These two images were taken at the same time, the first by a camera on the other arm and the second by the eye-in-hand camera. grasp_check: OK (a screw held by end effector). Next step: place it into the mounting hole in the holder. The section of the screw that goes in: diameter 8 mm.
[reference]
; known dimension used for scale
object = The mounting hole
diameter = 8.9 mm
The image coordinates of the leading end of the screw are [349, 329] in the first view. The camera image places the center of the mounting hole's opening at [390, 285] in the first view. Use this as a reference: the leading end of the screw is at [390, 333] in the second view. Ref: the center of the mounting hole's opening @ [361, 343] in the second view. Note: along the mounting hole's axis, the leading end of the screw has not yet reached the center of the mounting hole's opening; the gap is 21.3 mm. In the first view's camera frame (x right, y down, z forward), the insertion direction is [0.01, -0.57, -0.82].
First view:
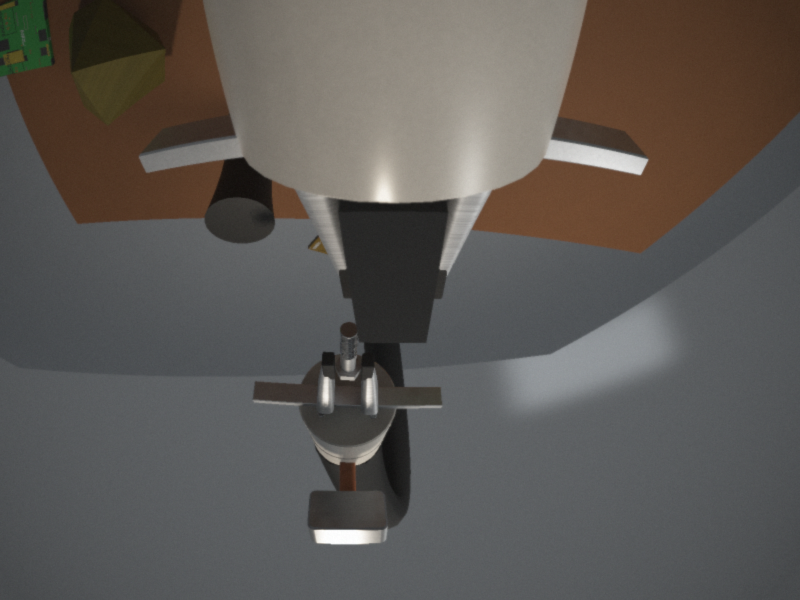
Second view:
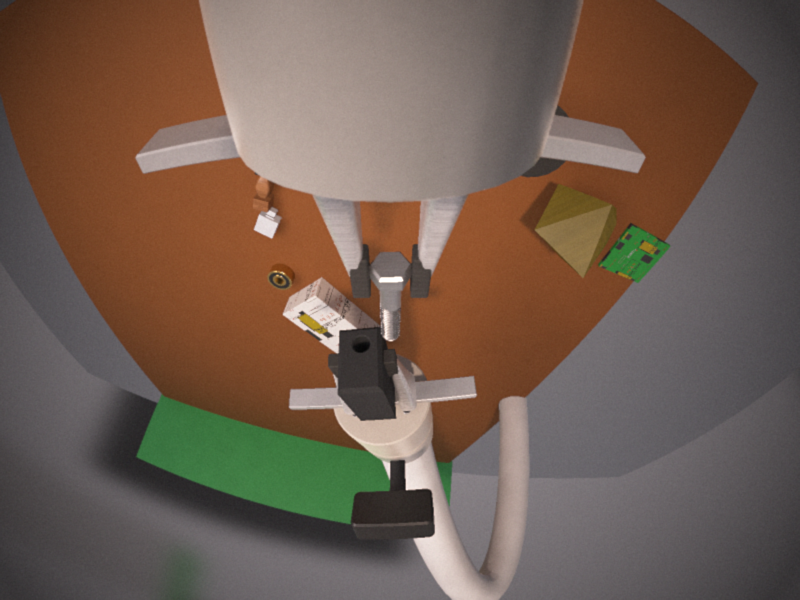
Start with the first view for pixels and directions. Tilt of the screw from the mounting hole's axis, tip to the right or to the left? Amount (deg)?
7 deg right
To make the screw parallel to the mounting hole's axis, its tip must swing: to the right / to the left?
left
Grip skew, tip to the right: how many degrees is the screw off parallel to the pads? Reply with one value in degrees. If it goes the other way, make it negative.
0
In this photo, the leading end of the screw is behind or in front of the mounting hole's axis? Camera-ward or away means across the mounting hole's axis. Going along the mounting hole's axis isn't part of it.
in front
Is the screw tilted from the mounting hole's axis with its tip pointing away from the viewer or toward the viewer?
toward
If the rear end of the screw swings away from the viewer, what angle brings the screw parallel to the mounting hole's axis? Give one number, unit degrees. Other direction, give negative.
-2
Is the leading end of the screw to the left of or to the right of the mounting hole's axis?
left
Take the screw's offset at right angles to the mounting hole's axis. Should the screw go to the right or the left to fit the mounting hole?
It should go to the right.
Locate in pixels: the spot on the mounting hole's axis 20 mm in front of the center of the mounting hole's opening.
[390, 314]
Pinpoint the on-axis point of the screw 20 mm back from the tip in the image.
[348, 349]
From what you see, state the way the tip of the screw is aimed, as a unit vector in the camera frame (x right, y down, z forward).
[0.13, -0.54, -0.83]
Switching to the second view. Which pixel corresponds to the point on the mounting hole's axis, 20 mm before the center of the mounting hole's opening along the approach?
[352, 324]
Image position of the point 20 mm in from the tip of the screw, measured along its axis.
[390, 307]
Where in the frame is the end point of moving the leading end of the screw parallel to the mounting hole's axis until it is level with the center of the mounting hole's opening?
[396, 353]
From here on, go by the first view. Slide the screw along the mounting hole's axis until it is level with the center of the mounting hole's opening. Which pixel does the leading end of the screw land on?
[343, 300]
